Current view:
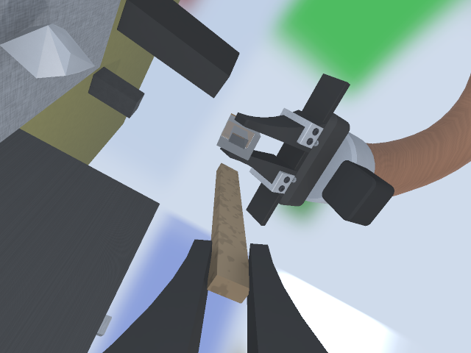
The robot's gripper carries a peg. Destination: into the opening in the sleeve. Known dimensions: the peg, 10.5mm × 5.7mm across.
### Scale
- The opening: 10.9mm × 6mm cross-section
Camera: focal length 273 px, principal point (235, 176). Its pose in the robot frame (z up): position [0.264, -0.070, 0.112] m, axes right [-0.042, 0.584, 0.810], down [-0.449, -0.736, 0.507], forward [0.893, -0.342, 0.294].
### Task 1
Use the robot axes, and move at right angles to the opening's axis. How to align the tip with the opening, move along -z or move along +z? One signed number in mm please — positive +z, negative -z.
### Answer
-2.3
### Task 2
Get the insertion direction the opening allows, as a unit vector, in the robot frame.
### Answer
[0.99, -0.07, 0.13]
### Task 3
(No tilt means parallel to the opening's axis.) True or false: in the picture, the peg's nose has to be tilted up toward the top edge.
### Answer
False
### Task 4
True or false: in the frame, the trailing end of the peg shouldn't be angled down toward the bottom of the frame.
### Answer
True
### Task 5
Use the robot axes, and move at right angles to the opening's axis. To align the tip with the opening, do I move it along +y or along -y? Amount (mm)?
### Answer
+y, 13.2 mm
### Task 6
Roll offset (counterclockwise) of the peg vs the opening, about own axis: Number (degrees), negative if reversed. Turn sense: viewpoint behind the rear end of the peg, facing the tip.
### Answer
-4
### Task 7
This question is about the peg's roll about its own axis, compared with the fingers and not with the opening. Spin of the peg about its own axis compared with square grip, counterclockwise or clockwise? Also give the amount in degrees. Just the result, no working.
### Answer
clockwise, 26°
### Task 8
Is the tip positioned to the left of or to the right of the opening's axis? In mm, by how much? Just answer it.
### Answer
left, 5.8 mm
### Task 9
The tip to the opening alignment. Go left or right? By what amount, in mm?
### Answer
right, 5.8 mm
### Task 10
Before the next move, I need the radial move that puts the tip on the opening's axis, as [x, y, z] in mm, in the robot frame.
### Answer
[1.3, 13.2, -2.3]
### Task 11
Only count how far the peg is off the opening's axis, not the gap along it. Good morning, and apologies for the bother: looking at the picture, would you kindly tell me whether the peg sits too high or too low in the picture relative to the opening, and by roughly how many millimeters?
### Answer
Too low, by 12.1 mm
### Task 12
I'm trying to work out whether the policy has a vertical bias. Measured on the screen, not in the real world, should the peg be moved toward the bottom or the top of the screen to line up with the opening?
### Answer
Top
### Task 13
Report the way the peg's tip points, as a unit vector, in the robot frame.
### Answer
[1.00, -0.05, 0.05]
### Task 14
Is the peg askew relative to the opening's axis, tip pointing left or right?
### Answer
left
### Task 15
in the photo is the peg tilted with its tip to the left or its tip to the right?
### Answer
left
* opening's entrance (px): (238, 140)
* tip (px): (227, 171)
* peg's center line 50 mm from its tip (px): (228, 220)
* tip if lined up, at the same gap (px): (237, 149)
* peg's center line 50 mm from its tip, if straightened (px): (220, 212)
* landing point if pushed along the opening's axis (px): (229, 160)
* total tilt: 5°
